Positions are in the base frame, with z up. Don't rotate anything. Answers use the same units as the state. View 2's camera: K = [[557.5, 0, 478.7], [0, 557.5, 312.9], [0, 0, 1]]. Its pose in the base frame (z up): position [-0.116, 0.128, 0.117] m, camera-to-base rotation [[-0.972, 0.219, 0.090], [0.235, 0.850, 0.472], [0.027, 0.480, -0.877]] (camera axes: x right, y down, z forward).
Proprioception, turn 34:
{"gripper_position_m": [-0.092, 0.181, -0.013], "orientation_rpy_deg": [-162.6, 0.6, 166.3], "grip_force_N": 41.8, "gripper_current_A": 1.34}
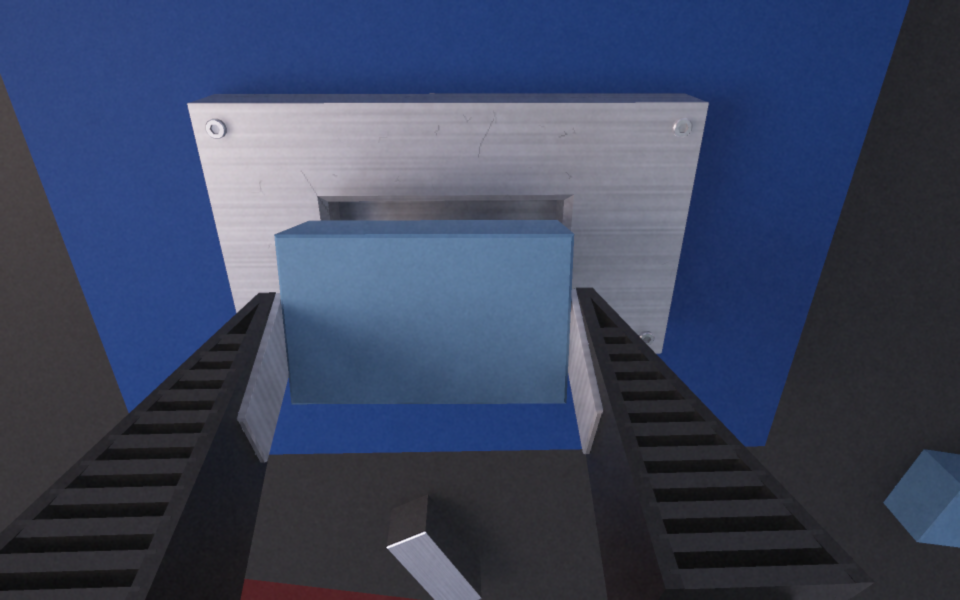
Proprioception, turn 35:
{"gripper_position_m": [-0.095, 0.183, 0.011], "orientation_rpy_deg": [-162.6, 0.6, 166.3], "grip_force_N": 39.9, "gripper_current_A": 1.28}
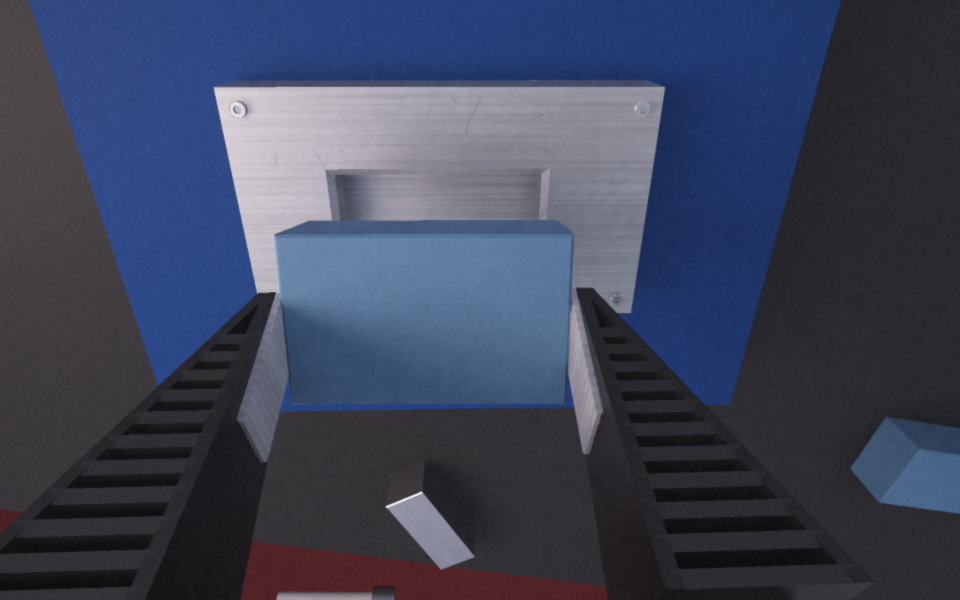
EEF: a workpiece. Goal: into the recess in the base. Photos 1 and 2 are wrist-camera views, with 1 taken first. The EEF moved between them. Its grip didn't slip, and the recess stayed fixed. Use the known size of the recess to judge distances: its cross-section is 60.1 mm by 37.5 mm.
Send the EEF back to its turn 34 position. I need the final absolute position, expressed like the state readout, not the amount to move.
[-0.092, 0.181, -0.013]
